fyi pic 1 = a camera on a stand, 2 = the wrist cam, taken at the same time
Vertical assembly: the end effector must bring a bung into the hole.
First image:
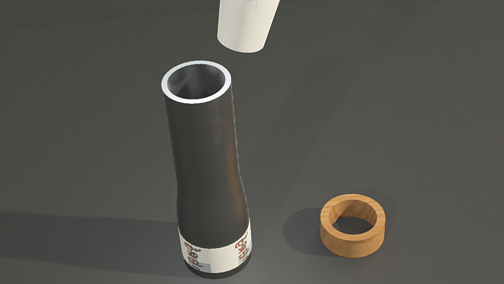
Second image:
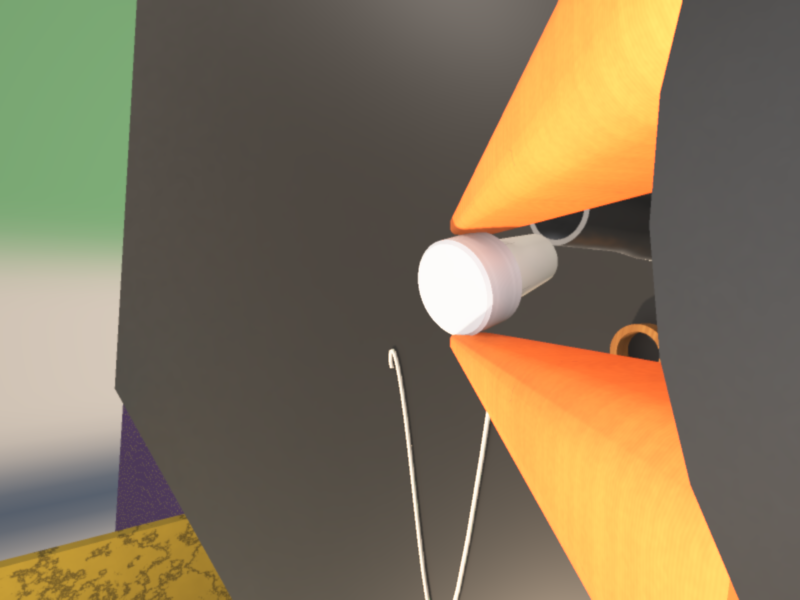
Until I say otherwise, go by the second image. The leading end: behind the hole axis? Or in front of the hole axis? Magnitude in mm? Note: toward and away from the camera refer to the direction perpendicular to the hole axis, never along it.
3.5 mm in front

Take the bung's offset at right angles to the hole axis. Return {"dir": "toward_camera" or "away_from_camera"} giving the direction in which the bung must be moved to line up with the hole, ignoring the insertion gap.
{"dir": "away_from_camera"}

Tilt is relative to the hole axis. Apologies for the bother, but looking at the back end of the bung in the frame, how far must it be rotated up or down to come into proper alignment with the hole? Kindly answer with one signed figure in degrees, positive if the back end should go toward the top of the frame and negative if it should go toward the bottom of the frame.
+15°

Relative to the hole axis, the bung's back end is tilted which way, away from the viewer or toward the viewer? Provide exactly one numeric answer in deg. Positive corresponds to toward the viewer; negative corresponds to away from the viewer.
3

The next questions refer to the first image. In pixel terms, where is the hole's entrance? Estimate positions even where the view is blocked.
(196, 81)

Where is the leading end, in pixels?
(240, 39)

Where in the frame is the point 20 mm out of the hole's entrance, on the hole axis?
(190, 33)

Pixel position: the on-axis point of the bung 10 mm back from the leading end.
(246, 14)

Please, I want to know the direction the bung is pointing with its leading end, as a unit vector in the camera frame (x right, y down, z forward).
[-0.19, 0.79, 0.58]

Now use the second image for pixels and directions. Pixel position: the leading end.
(536, 258)

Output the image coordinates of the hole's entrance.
(557, 210)

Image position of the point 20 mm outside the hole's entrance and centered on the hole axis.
(521, 203)

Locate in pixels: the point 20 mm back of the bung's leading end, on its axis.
(497, 272)

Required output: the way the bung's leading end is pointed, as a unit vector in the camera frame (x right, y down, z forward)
[0.74, -0.26, 0.62]

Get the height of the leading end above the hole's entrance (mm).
12.5

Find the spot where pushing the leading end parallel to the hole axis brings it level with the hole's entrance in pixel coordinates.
(558, 260)

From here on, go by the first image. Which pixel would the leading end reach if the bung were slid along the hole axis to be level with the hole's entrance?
(243, 69)

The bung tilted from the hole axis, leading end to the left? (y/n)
Yes

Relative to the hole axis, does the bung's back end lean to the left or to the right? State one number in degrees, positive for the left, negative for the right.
-15

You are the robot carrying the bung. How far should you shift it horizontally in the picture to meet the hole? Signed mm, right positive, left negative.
-16.7 mm
